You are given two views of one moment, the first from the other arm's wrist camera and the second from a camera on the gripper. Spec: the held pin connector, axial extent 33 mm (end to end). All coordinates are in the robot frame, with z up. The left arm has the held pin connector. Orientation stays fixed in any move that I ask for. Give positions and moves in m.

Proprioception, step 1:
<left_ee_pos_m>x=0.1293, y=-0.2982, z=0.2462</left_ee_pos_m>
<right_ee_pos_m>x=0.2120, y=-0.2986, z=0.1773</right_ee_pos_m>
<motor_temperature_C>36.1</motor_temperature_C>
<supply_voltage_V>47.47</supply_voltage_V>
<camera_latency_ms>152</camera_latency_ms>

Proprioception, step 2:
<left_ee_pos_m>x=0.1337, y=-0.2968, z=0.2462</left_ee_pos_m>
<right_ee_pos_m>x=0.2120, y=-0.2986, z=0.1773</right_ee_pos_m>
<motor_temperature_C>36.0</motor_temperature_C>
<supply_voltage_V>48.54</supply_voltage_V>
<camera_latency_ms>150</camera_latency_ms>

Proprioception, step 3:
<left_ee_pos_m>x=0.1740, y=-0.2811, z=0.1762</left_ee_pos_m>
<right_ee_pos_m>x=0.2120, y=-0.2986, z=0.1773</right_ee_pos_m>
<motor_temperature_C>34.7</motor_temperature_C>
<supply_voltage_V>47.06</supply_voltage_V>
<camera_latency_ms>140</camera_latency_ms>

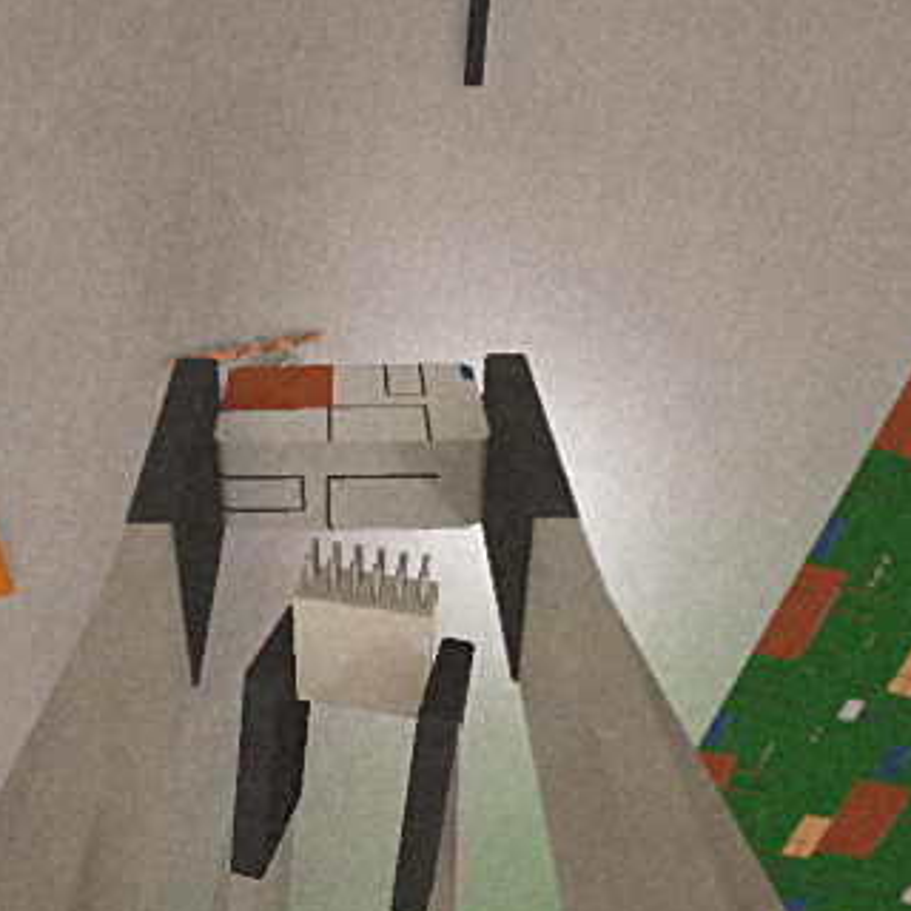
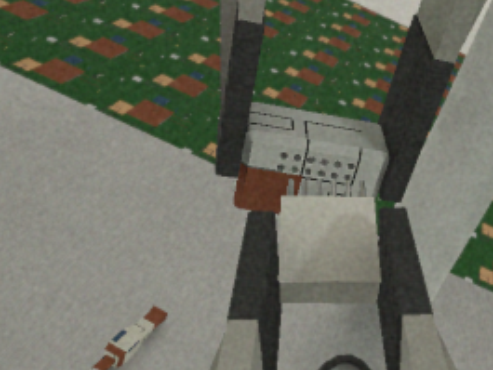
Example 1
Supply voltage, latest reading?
47.06 V

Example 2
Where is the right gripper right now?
x=0.2120, y=-0.2986, z=0.1773

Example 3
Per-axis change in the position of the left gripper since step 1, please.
x=0.0447, y=0.0171, z=-0.0700

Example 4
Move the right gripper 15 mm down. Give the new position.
x=0.2120, y=-0.2986, z=0.1623
